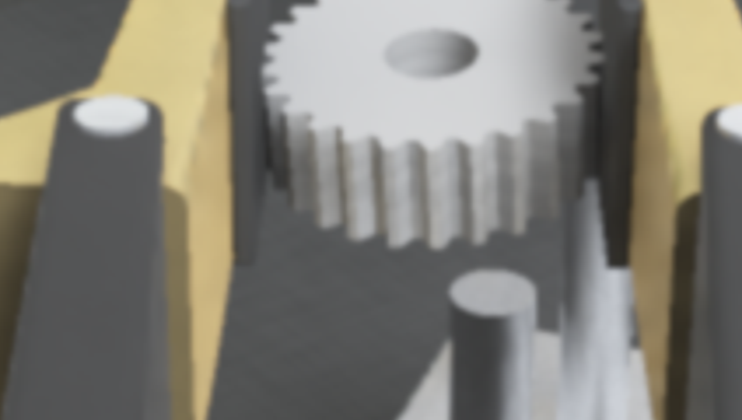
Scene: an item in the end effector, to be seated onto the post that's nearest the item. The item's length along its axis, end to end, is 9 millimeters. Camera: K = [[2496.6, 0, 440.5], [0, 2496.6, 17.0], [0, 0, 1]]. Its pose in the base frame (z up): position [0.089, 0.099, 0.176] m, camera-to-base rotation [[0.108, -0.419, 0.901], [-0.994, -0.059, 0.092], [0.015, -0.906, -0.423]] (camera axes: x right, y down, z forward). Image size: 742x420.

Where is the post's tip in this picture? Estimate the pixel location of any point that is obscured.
[493, 292]
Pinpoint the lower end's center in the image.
[436, 148]
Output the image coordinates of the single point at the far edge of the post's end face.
[493, 270]
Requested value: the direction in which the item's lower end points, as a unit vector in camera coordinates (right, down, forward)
[0.04, 0.86, 0.51]
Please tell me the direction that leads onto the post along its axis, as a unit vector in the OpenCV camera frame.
[-0.01, 0.91, 0.42]
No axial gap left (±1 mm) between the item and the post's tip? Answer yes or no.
no
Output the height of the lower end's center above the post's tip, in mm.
16 mm
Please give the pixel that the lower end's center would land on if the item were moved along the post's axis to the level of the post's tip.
[433, 319]
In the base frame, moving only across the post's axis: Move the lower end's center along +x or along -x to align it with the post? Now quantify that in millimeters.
+x, 5 mm
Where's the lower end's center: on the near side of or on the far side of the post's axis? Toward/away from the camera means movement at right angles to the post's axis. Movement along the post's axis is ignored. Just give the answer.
near side
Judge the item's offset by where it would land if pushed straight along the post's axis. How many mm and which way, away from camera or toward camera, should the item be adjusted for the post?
5 mm away from the camera.
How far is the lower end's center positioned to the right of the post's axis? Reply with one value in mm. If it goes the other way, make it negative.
-5
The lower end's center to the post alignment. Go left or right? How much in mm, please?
right, 5 mm
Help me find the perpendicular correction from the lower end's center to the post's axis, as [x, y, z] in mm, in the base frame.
[5.0, -4.6, 0.0]
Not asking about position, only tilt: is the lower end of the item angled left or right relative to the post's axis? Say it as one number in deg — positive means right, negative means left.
3.0
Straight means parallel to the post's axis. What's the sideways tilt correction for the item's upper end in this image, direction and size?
Right, 3.0°
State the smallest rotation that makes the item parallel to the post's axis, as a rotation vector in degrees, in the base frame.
[3, 6, 0]
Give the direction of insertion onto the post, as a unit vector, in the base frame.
[0.00, 0.00, -1.00]
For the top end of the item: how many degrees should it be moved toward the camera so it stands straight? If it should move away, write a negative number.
-5.6°
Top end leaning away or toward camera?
toward
